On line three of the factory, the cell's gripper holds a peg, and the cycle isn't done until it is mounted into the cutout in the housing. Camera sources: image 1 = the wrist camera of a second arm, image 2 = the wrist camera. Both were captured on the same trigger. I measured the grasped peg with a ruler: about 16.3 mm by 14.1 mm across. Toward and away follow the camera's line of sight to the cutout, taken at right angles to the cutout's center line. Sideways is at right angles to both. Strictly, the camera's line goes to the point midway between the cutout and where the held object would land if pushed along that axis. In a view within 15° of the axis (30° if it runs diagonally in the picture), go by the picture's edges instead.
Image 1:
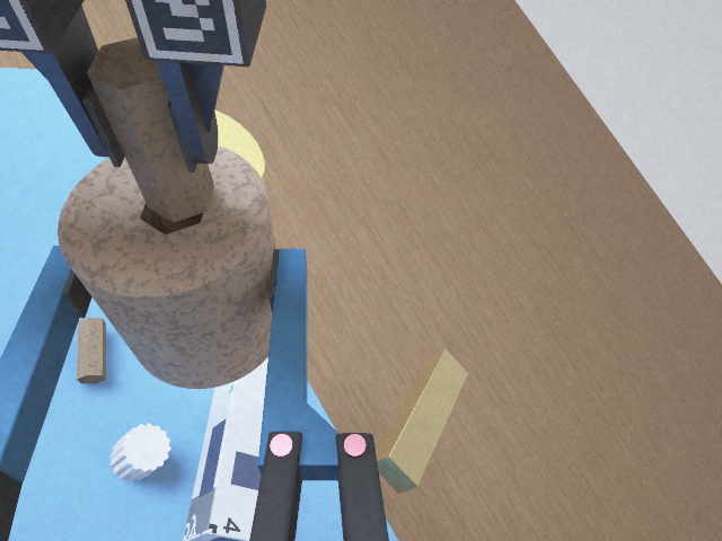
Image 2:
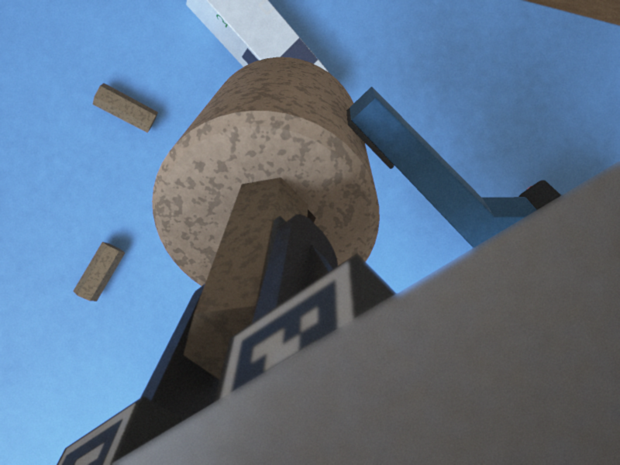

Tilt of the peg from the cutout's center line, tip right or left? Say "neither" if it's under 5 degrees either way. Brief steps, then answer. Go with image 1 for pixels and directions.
Tip at [181, 196]
30 mm back along its center line: [144, 94]
If it were straight, that would be at [145, 94]
The difference has a component of 0.9 px left
At about 5.31 px/mm, that's 0.9 / 5.31 = 0.2 mm
Its tail end leans asin(0.2 / 30) = 0° that way
=> neither
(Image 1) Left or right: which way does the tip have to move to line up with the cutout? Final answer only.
Left
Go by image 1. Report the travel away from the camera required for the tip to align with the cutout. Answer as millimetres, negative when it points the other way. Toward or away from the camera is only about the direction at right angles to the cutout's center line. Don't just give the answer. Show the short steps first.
Image 1: tip at [181, 196], cutout at [174, 207]
Image 2: tip at [269, 210], cutout at [277, 223]
Let g be the gap along the axis, d the offset away from image 1's camera, and s the offset to the right in image 1
s ≈ 2.4 mm
In image 1 it looks 2.0 mm out along the axis: 0.68 g + 0.73 d - 0.01 s = 2.0
In image 2 it looks -2.1 mm across the axis (right is positive): -0.98 d + 0.17 s = -2.1
Solving: g = 0.2 mm, d = 2.6 mm
=> -2.6
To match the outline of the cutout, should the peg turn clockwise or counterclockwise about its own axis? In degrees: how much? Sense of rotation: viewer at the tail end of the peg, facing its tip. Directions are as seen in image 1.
1 degree clockwise
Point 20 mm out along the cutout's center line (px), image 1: [150, 144]
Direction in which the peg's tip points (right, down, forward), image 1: [-0.03, 0.56, 0.83]
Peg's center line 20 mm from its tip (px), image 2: [257, 269]
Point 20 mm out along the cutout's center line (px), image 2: [267, 283]
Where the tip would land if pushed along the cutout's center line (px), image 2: [269, 210]
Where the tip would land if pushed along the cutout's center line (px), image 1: [181, 197]
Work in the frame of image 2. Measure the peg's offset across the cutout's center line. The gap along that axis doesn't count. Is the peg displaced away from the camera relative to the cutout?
No
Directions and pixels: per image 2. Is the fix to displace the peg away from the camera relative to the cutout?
Yes
